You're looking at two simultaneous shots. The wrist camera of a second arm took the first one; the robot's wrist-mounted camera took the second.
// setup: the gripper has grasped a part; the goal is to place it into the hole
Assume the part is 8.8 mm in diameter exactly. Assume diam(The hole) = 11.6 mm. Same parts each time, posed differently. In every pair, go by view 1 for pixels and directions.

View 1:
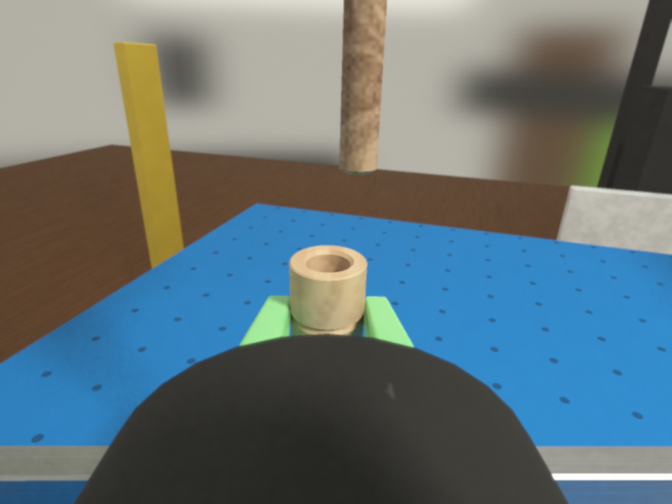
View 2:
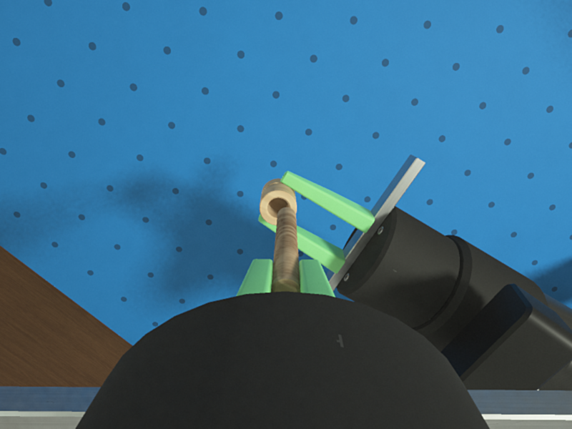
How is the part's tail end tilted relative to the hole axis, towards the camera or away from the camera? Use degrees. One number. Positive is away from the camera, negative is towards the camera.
1
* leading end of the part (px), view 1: (357, 171)
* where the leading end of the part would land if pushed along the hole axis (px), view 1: (353, 262)

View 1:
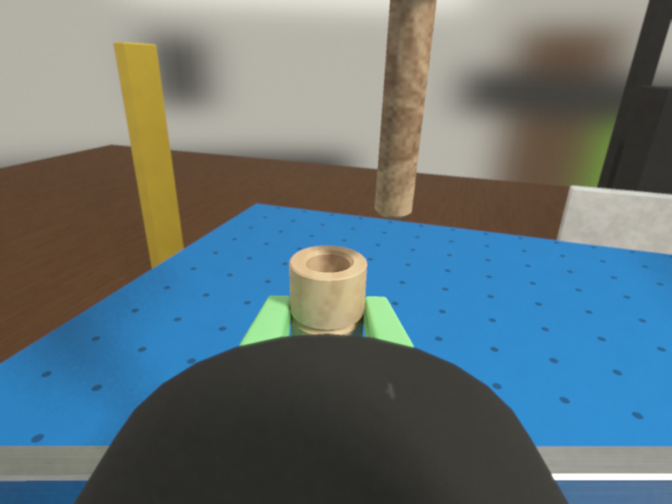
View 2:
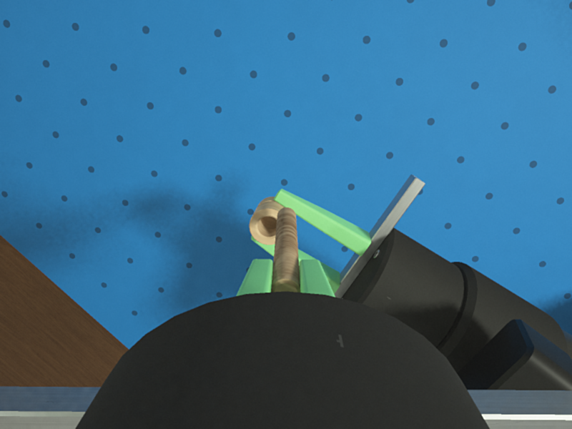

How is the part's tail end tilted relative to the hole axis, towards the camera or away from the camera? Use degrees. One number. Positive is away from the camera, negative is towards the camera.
-5
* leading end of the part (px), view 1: (392, 212)
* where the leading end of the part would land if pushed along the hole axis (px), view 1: (388, 267)

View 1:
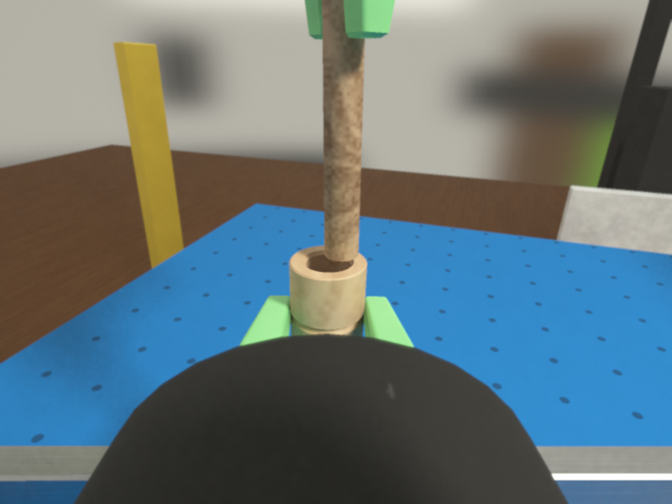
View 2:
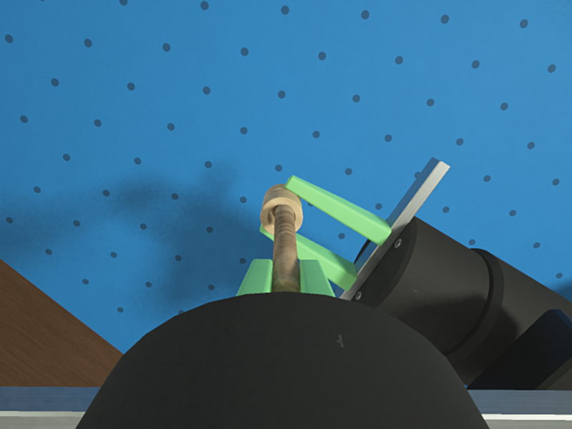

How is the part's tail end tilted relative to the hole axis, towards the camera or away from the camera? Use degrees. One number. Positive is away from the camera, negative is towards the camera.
-2
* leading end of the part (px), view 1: (341, 256)
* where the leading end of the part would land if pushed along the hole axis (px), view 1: (341, 260)

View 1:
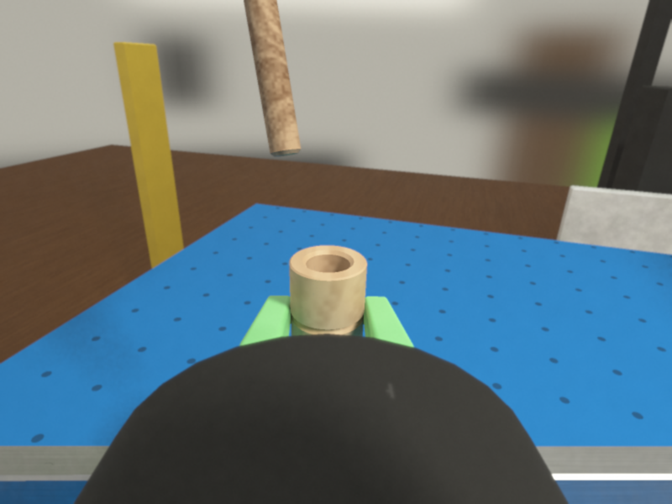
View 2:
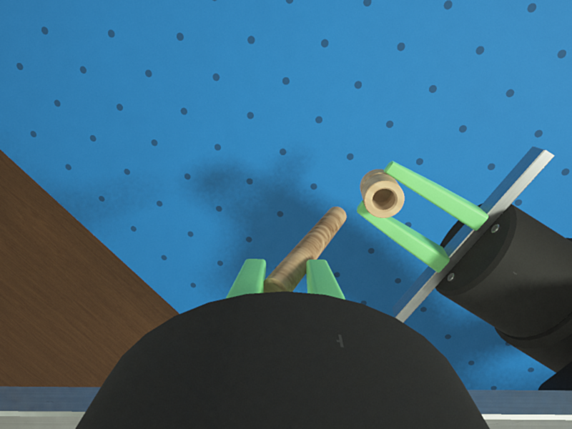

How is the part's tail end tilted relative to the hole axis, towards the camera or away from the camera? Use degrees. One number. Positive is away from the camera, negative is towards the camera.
16
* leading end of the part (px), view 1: (286, 154)
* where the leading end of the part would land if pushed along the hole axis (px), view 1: (288, 230)

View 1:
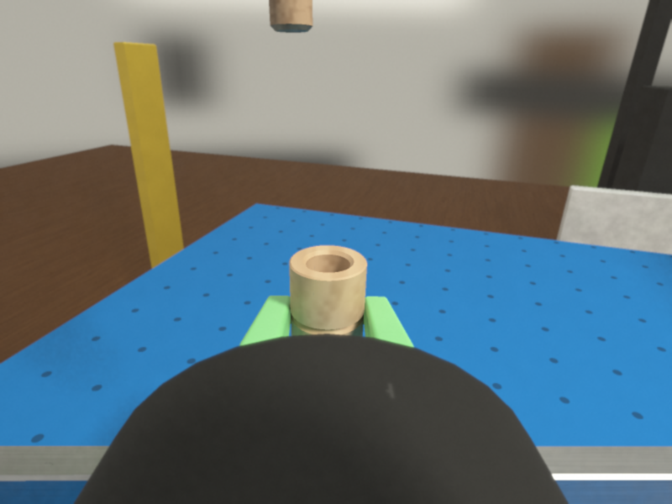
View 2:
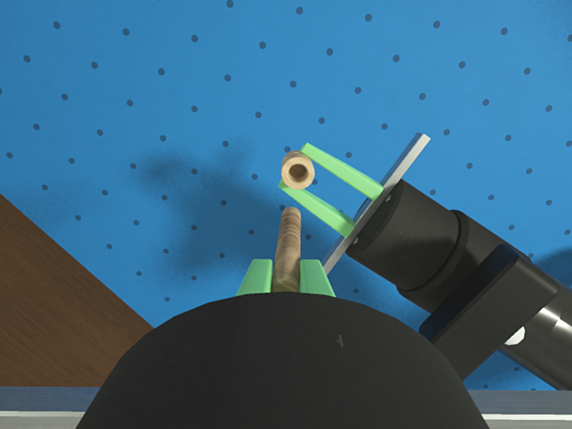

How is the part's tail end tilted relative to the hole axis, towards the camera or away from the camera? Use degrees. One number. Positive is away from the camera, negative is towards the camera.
2
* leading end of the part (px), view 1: (291, 31)
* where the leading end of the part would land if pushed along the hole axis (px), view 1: (296, 260)
